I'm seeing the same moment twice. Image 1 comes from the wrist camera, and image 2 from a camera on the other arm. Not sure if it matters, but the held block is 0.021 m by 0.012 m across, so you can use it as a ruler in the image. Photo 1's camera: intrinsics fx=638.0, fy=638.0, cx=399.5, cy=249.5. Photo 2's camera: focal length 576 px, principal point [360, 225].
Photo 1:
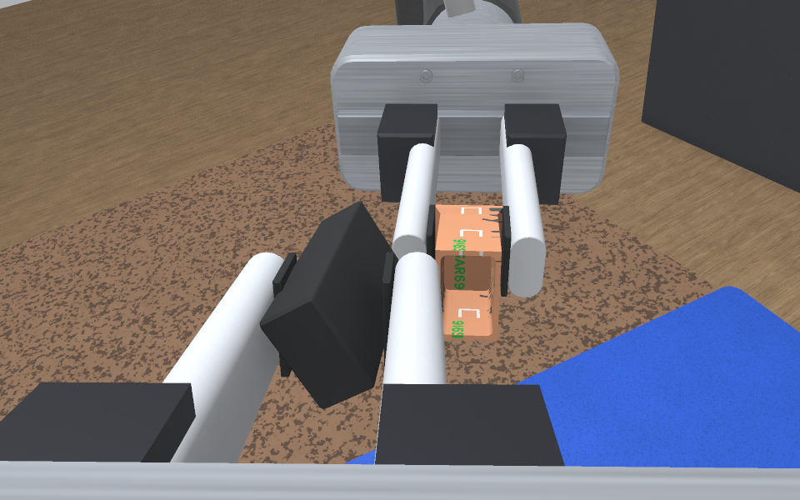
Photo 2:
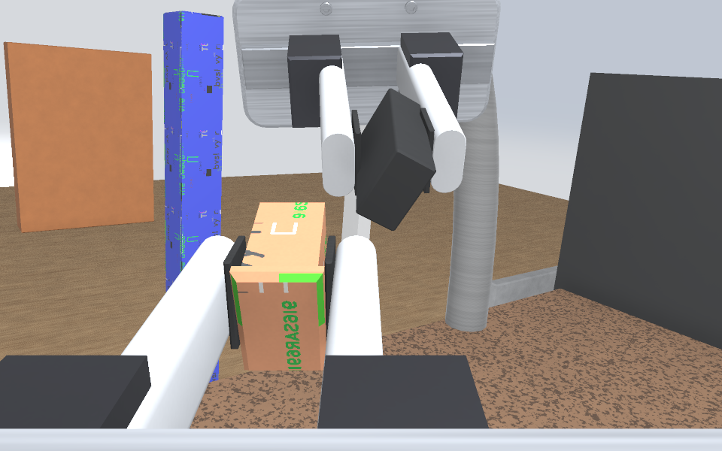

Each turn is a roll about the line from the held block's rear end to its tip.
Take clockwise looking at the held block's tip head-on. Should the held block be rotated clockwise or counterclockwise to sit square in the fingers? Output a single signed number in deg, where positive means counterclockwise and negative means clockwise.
30
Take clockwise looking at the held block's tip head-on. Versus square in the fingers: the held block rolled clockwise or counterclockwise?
Clockwise
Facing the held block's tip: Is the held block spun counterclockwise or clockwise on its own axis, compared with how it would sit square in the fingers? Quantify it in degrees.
30 deg clockwise
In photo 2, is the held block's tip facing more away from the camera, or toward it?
Toward
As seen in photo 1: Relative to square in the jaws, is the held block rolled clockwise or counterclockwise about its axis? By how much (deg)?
30 deg counterclockwise
